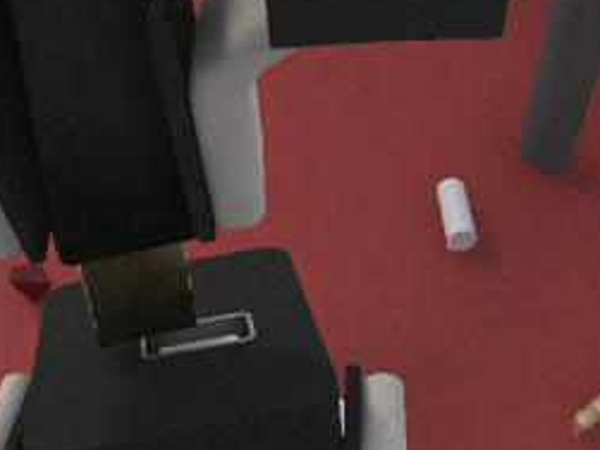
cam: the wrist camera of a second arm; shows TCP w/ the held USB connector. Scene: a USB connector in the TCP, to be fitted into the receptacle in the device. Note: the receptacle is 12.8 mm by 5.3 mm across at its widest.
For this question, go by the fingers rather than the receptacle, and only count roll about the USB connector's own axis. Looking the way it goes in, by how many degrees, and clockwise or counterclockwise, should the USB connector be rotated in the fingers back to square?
It should be rotated 13° clockwise back to square.
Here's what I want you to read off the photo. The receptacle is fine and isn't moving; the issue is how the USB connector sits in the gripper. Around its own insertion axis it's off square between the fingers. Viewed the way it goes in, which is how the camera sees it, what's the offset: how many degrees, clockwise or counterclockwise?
13 degrees counterclockwise
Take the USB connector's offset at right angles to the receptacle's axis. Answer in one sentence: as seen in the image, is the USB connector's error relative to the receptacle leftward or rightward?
Its error is leftward.
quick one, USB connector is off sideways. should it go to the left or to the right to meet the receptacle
to the right
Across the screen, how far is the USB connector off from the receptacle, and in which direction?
6 mm to the left
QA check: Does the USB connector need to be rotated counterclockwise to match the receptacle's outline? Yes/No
No
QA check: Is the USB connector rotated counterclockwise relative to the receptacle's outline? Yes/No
Yes
